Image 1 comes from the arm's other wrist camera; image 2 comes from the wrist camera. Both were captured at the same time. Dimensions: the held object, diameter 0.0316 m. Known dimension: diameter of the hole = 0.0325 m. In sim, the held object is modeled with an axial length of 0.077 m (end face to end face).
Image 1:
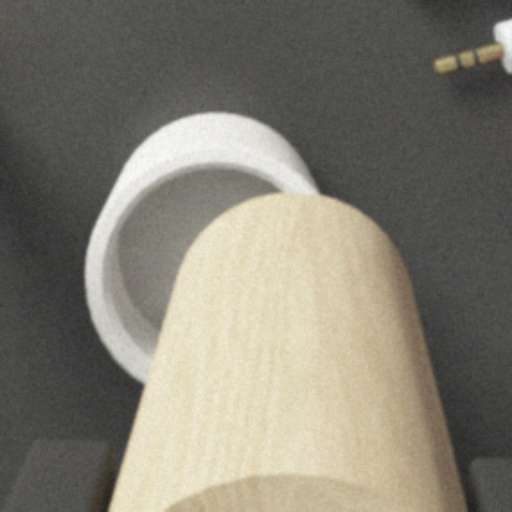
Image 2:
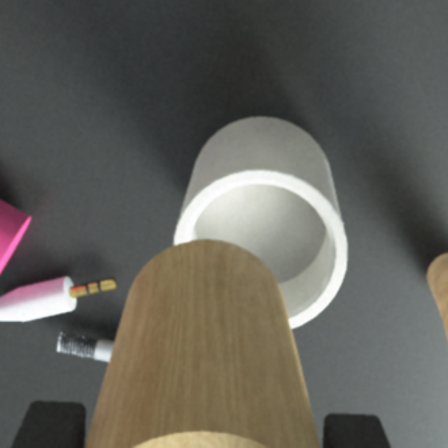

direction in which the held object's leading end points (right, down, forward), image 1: [-0.01, -0.09, 1.00]
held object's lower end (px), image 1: (293, 310)
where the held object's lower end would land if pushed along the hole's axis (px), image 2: (215, 259)

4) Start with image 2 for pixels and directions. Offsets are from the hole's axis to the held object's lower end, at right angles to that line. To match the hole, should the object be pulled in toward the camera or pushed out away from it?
Pulled in
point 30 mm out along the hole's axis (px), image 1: (216, 325)
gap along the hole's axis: 29.6 mm
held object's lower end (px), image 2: (205, 318)
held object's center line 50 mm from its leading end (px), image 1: (289, 498)

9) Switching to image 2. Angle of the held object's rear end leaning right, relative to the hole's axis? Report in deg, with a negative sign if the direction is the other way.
3.2

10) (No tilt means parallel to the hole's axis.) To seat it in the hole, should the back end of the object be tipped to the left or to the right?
left

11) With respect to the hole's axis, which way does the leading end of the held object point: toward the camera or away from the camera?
away

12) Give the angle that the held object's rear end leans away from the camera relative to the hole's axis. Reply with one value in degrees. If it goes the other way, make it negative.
-6.3
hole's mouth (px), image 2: (259, 253)
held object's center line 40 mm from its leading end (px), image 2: (203, 413)
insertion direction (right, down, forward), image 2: [0.06, -0.19, 0.98]
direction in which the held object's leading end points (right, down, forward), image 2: [-0.01, -0.09, 1.00]
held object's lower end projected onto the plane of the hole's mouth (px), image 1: (281, 263)
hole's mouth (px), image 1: (216, 275)
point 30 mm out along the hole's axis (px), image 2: (257, 312)
